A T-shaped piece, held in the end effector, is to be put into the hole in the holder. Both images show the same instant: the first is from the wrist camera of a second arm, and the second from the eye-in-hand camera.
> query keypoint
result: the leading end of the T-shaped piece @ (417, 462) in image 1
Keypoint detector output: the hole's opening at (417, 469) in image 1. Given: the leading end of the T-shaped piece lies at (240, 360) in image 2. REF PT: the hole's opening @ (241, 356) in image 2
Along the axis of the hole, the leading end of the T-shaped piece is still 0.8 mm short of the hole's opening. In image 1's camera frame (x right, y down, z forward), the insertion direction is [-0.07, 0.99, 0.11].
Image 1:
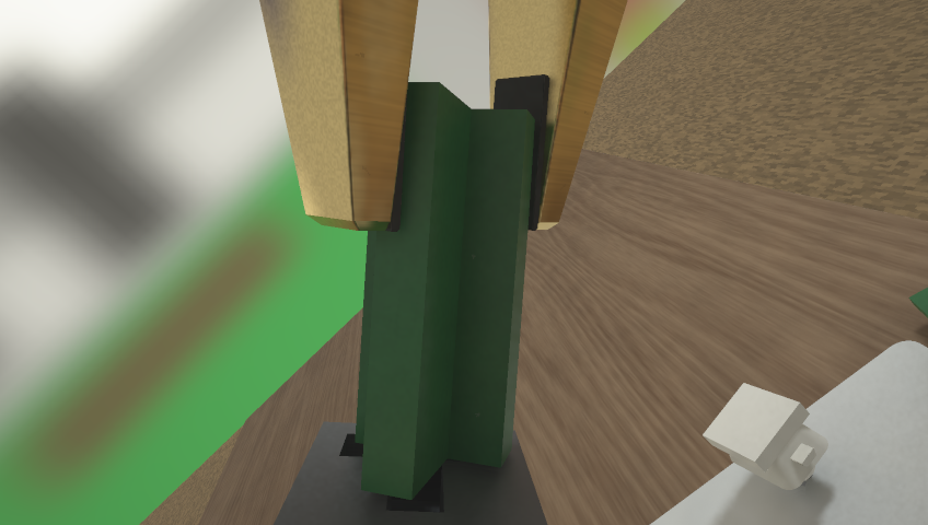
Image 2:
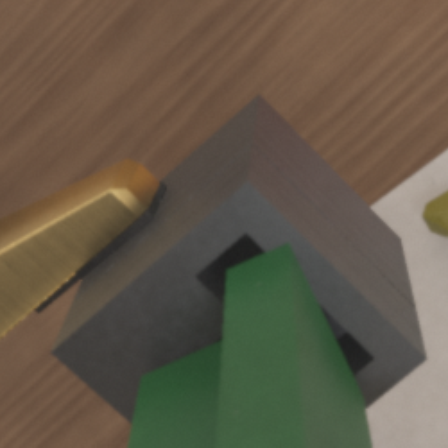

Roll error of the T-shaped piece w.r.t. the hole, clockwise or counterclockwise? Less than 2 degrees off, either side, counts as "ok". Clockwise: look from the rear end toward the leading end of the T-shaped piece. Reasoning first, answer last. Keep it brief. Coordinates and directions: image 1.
Across its leading end, its midline runs from (344, 449) to (495, 476)
Matched to the hole, that would run from (336, 459) to (497, 466)
So it's rolled about 19° clockwise
So: Clockwise

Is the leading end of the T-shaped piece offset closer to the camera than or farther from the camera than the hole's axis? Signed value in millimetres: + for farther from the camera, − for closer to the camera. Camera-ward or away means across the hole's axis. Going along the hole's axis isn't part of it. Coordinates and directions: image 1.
0.0

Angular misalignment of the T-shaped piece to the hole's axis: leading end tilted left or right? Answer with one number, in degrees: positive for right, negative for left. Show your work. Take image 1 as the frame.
Leading end at (417, 462)
30 mm back along its center line: (432, 229)
If it were straight, that would be at (431, 229)
The difference has a component of 1.3 px right
At about 8.04 px/mm, that's 1.3 / 8.04 = 0.2 mm
Its rear end leans asin(0.2 / 30) = 0° that way
So: 0

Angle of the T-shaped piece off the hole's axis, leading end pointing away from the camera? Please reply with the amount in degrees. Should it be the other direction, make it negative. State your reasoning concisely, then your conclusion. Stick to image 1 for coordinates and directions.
If it were straight, the T-shaped piece would be seen about 65° from end-on
It's seen about 69° from end-on
Its rear end leans 69 - 65 = 4° farther from the camera, so its leading end points closer to the camera
So: -4

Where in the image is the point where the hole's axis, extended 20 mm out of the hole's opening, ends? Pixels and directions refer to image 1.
(426, 316)

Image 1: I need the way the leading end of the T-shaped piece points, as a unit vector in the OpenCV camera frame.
[-0.07, 1.00, 0.05]

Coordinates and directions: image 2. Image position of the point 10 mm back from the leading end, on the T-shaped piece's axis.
(239, 414)

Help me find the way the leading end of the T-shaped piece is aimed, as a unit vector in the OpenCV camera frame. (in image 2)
[-0.11, -0.20, 0.97]

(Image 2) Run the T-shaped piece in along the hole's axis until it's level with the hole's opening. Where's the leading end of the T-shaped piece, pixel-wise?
(241, 355)

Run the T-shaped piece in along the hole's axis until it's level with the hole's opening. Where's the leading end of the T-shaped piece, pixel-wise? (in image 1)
(417, 469)
